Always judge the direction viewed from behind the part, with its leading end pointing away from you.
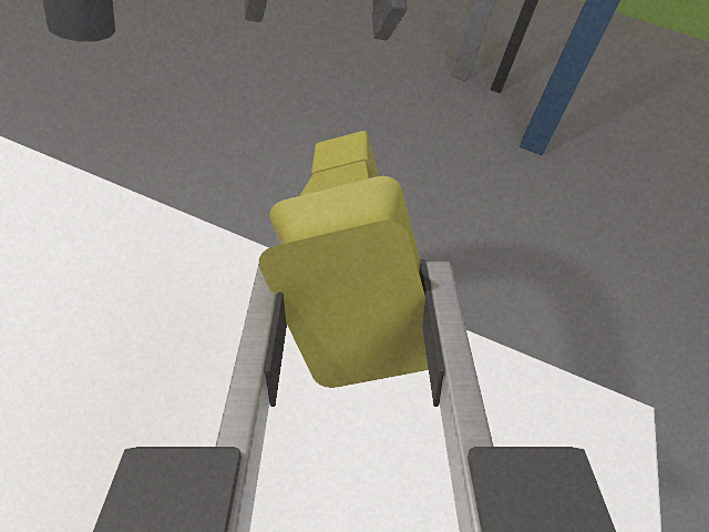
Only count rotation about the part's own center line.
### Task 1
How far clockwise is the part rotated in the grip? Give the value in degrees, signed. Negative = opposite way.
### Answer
-16

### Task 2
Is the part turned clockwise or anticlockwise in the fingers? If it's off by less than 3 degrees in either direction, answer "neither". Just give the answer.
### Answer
Anticlockwise
